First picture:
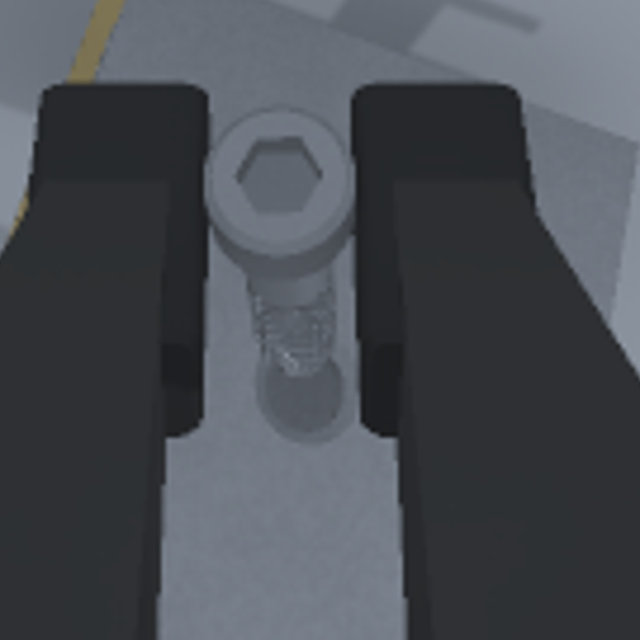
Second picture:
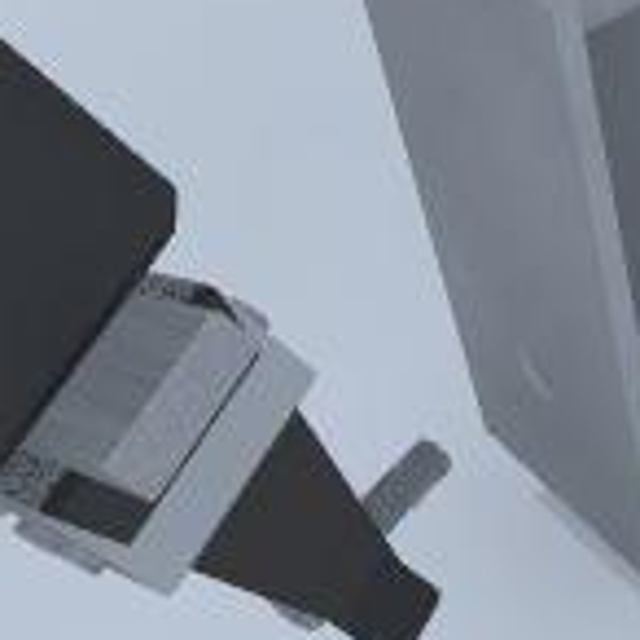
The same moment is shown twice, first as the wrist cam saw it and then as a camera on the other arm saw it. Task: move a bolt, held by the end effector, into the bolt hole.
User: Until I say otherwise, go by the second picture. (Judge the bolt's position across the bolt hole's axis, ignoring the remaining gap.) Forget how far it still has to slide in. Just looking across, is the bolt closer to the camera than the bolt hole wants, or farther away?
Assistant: closer
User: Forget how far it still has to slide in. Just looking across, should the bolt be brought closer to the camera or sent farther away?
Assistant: farther away
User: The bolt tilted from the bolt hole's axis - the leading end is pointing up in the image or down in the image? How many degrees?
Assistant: up, 13 degrees
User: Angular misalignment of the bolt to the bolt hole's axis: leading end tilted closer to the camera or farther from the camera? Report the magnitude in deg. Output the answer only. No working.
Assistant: farther, 10 degrees
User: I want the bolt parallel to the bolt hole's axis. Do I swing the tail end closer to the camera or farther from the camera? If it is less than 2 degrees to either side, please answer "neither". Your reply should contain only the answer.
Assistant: farther
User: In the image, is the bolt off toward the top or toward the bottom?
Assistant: Bottom
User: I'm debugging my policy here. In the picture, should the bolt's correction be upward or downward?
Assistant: Upward
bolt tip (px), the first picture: [296, 335]
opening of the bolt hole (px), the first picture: [308, 384]
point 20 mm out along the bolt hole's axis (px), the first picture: [372, 328]
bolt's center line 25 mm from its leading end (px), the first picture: [281, 196]
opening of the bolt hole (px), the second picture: [536, 372]
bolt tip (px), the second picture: [435, 453]
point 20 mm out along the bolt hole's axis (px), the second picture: [417, 446]
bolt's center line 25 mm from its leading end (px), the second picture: [305, 588]
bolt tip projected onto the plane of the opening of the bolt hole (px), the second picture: [554, 379]
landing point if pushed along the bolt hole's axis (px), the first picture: [240, 390]
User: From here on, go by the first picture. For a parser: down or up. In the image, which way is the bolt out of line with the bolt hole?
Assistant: down
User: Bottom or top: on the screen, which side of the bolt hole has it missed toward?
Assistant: bottom
